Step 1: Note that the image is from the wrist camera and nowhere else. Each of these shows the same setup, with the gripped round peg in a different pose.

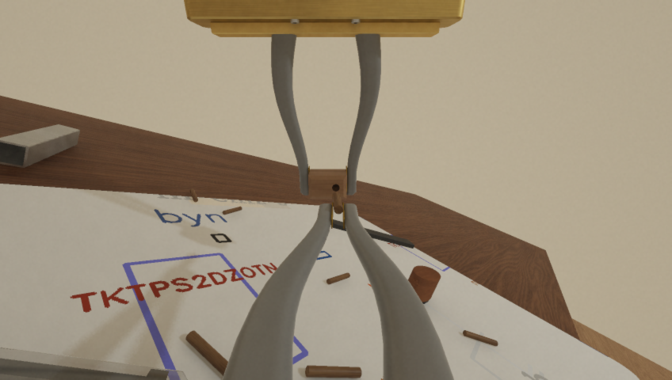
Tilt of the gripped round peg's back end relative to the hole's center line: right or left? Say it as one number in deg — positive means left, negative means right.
-2
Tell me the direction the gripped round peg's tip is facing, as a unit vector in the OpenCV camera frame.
[-0.04, -0.20, 0.98]
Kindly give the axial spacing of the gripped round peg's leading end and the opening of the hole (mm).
17.2 mm

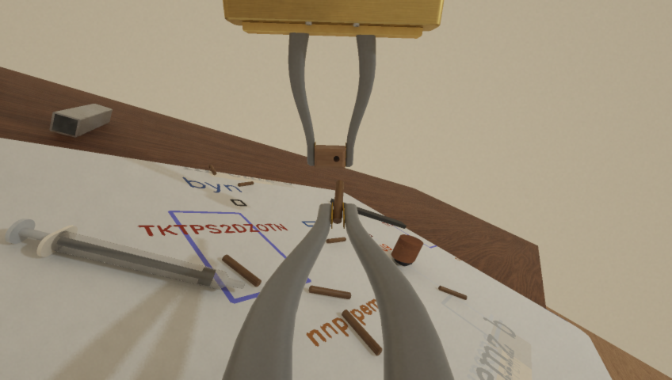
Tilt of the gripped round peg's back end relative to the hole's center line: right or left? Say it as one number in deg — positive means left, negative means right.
3
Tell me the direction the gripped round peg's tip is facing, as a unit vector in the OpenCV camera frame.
[0.06, -0.64, 0.77]
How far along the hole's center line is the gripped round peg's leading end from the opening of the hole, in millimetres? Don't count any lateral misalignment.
Hard to tell from nearly end-on: about 61 to 84 mm. A side view would settle it.

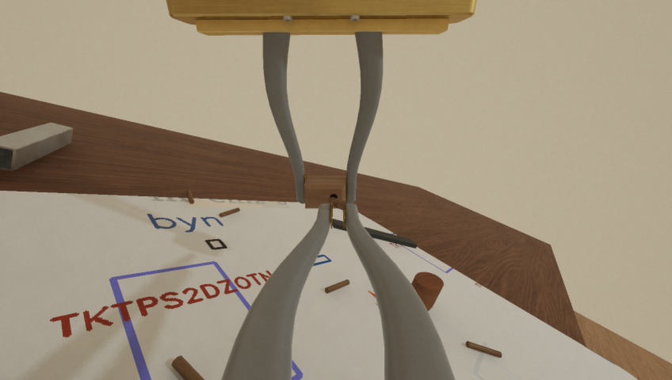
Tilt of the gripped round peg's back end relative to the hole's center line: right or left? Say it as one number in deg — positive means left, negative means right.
-10
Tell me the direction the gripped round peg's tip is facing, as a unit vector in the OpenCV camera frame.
[-0.19, -0.02, 0.98]
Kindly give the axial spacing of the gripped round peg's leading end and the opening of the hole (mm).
6.0 mm

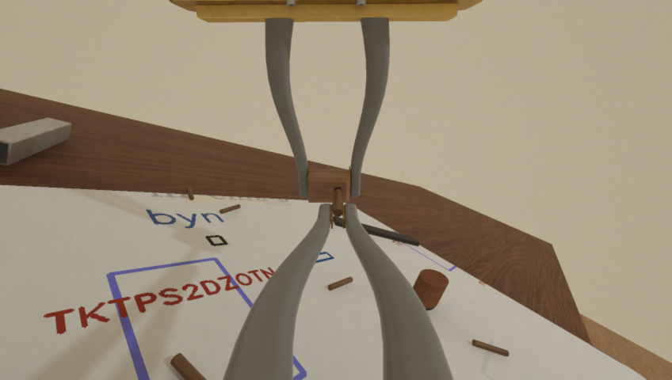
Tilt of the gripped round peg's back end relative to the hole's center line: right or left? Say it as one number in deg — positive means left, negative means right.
0
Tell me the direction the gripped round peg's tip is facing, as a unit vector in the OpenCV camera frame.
[0.01, -0.32, 0.95]
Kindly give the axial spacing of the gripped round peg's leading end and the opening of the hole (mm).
2.1 mm

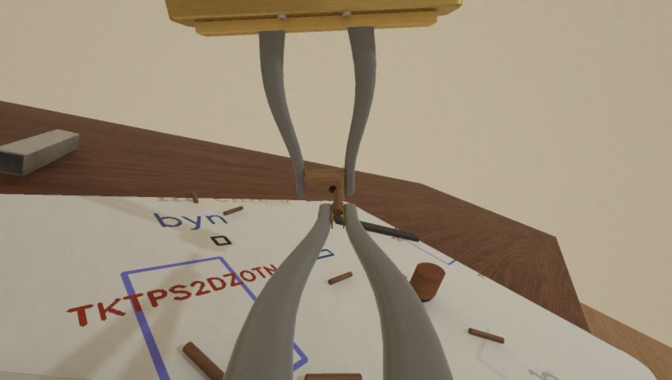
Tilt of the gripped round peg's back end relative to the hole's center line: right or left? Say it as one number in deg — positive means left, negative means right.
0
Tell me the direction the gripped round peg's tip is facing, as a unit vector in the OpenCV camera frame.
[0.01, -0.32, 0.95]
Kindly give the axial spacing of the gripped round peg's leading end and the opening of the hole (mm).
11.8 mm

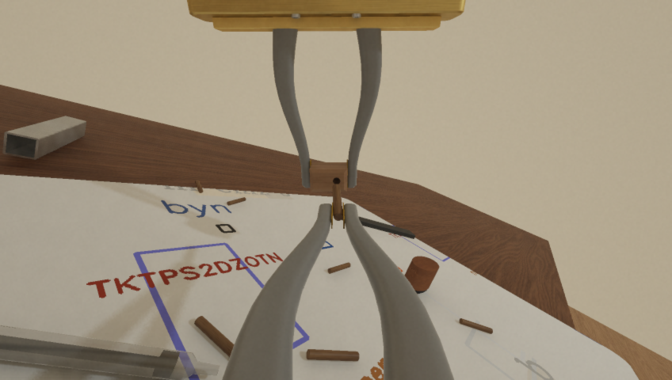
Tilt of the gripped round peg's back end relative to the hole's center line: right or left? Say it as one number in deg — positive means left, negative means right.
-3
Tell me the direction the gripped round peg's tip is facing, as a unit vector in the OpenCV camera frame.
[-0.04, -0.50, 0.87]
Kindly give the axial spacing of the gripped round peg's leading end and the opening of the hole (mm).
23.5 mm

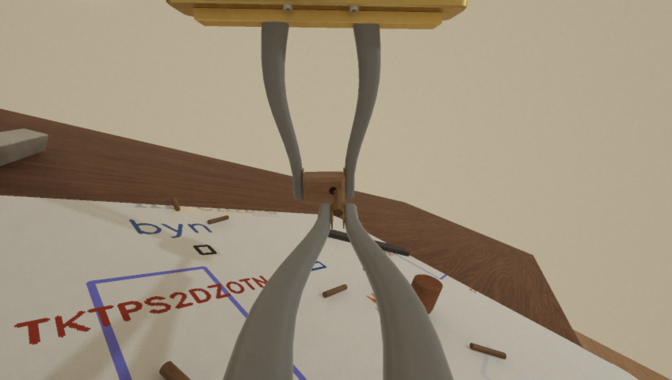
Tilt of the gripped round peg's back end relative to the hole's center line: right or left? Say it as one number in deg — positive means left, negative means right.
3
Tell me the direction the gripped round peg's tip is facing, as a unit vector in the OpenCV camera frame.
[0.01, -0.32, 0.95]
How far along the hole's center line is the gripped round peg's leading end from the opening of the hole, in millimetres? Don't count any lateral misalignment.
Hard to tell from nearly end-on: about 0 to 15 mm. A side view would settle it.

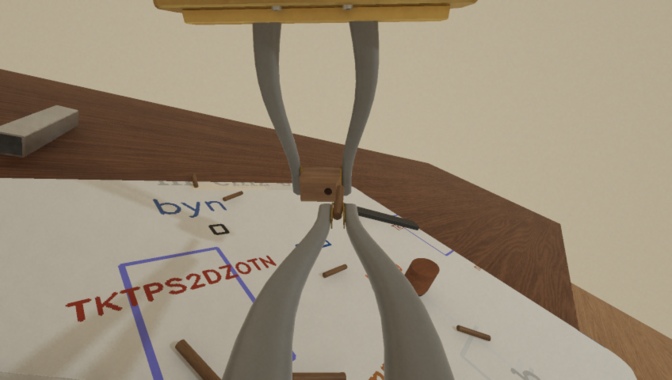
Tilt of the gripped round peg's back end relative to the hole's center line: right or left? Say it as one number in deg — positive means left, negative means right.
1
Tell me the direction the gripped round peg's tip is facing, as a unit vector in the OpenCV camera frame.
[0.07, -0.46, 0.89]
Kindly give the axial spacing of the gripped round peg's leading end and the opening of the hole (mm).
7.6 mm
